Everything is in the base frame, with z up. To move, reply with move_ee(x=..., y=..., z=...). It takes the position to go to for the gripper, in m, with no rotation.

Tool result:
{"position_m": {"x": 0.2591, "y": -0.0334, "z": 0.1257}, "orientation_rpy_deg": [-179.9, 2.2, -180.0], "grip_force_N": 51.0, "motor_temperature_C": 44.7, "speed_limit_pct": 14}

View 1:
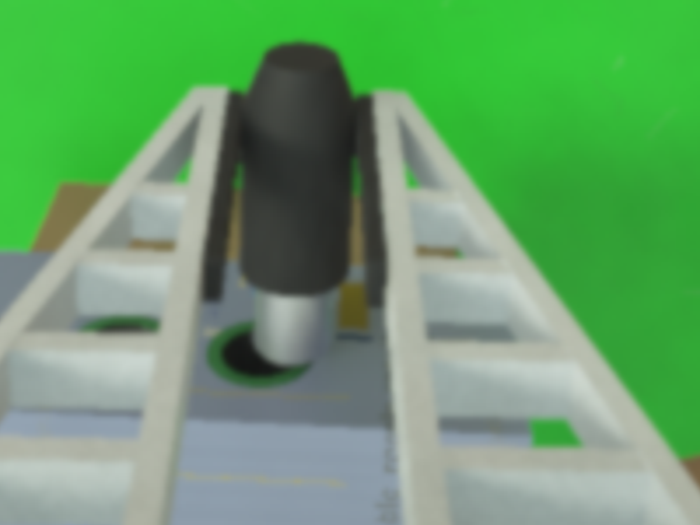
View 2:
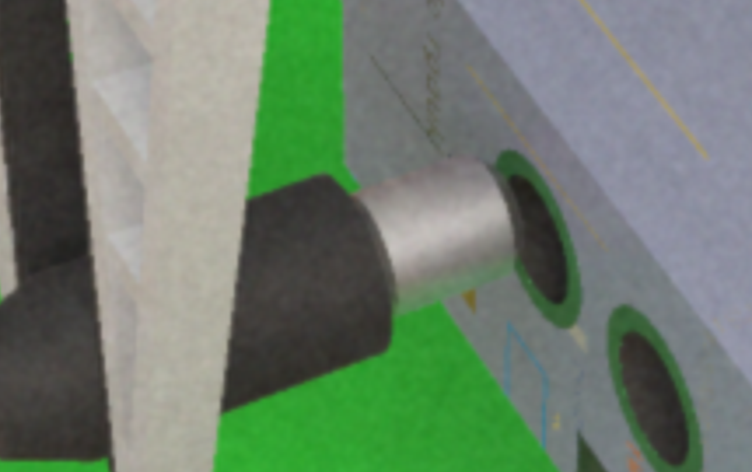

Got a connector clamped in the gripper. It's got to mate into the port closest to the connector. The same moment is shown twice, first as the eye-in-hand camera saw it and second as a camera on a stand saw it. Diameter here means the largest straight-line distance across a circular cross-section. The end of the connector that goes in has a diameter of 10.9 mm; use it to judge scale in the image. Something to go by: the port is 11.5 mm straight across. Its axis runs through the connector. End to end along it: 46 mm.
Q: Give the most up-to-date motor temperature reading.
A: 44.7 C
